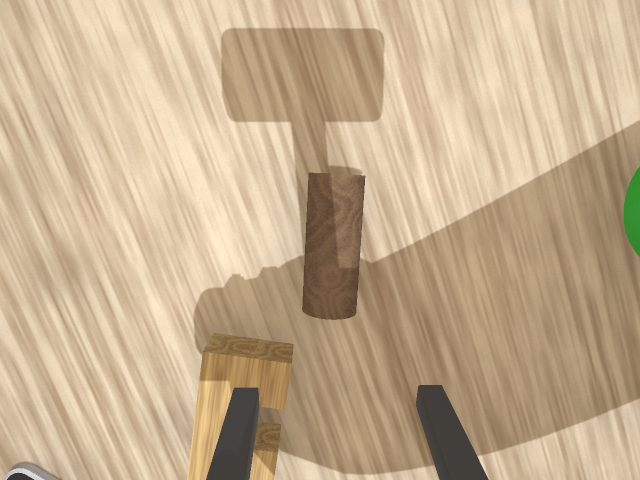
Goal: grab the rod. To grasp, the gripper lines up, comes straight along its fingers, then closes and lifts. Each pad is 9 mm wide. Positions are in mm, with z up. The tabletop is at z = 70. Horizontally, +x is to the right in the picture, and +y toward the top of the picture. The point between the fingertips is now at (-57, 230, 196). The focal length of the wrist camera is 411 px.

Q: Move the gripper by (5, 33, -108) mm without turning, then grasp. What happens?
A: It's held firmly, and lifts cleanly.

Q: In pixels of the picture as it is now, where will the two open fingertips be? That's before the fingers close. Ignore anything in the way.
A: (287, 245) and (377, 245)

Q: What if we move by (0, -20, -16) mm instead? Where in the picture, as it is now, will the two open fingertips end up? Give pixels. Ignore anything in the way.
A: (265, 425) and (403, 423)

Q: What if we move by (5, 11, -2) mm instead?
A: (275, 361) and (432, 360)
